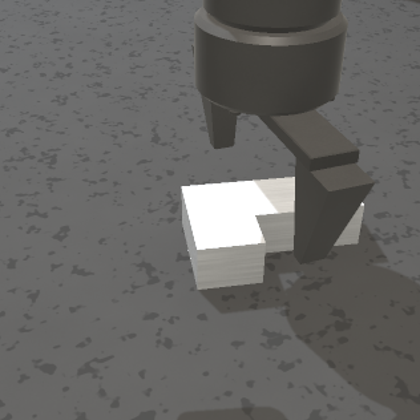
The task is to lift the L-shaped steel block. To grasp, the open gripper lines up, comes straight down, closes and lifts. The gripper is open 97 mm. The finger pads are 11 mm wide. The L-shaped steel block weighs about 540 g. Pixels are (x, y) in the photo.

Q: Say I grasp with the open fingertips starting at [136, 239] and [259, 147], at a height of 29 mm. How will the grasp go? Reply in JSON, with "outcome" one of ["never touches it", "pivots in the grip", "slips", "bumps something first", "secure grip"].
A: {"outcome": "never touches it"}
